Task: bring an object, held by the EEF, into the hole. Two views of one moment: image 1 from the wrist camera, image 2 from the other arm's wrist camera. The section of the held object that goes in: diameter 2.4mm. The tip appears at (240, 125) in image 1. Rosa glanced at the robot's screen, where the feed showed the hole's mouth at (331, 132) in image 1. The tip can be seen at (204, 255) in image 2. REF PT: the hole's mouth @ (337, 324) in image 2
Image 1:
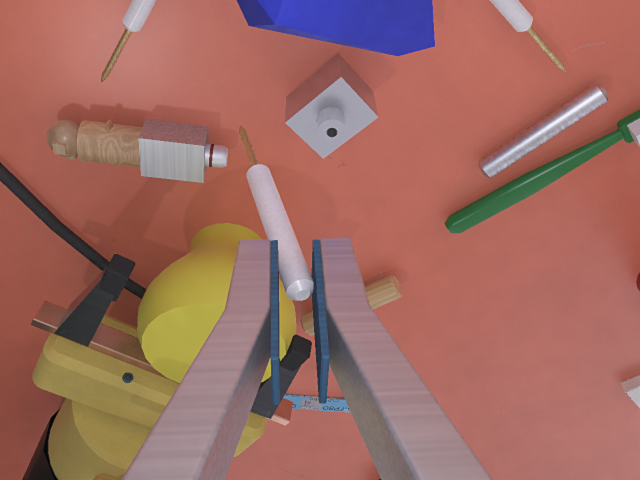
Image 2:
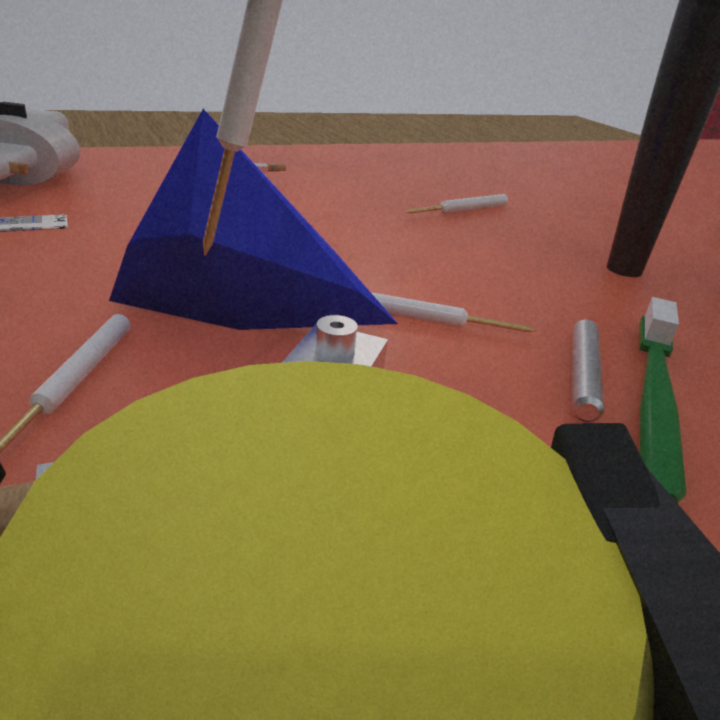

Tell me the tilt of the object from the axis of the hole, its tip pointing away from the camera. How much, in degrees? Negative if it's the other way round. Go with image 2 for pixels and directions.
-6
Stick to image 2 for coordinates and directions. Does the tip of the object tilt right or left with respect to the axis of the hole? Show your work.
Tip at (204, 255)
50 mm back along its center line: (255, 43)
If it were straight, that would be at (194, 30)
The difference has a component of 58.8 px right
At about 4.8 px/mm, that's 58.8 / 4.8 = 12.2 mm
Its rear end leans asin(12.2 / 50) = 14° that way, so its tip points left
Final answer: left
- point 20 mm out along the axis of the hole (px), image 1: (334, 162)
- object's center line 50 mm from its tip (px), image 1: (274, 219)
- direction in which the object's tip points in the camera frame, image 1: [-0.29, -0.65, 0.70]
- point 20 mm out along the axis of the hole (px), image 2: (342, 256)
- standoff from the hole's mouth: 18.7 mm
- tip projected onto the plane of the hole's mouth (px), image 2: (207, 320)
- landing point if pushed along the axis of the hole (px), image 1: (244, 98)
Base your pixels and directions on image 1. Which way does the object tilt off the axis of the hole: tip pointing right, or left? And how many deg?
left, 15 degrees
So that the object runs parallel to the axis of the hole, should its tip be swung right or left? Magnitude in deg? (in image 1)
right, 15 degrees
